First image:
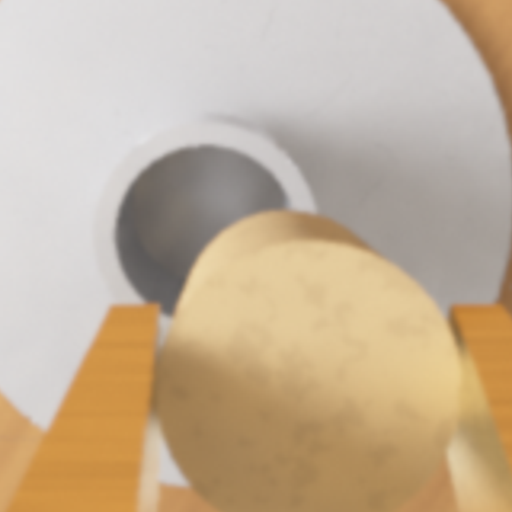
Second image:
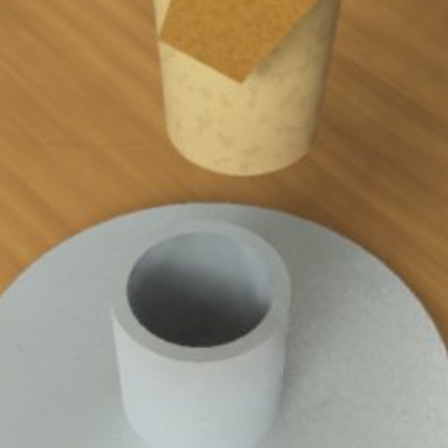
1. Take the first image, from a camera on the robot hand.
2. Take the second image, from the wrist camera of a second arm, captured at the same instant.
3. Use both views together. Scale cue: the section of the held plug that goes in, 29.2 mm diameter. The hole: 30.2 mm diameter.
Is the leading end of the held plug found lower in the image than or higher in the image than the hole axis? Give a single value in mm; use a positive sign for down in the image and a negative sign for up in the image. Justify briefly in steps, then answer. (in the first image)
Leading end at (287, 313), hole at (205, 236)
Gap along the axis ≈ 36.6 mm
Pushed straight in, it lands at (275, 265)
Its miss has a component of 29.0 px down in the image
Scale that way ≈ 5.99 px/mm
Offset = 29.0 / 5.99 = 4.8 mm
=> 4.8
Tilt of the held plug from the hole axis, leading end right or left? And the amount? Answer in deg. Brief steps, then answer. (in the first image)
Leading end at (287, 313)
30 mm back along its center line: (303, 374)
If it were straight, that would be at (303, 374)
The difference has a component of 0.0 px left
At about 9.35 px/mm, that's 0.0 / 9.35 = 0.0 mm
Its rear end leans asin(0.0 / 30) = 0° that way
=> 0°
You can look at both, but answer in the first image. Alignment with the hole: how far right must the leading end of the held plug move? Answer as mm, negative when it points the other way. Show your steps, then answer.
Leading end at (287, 313), hole at (205, 236)
Gap along the axis ≈ 36.6 mm
Pushed straight in, it lands at (275, 265)
Its miss has a component of 69.7 px right
Scale that way ≈ 6.07 px/mm
Offset = 69.7 / 6.07 = 11.5 mm
=> -11.5
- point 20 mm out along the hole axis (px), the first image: (203, 256)
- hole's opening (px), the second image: (200, 287)
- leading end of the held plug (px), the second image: (242, 120)
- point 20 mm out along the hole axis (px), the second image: (199, 221)
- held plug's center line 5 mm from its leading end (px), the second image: (243, 99)
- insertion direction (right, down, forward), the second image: [0.03, 0.59, 0.80]
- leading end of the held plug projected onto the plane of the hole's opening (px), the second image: (238, 251)
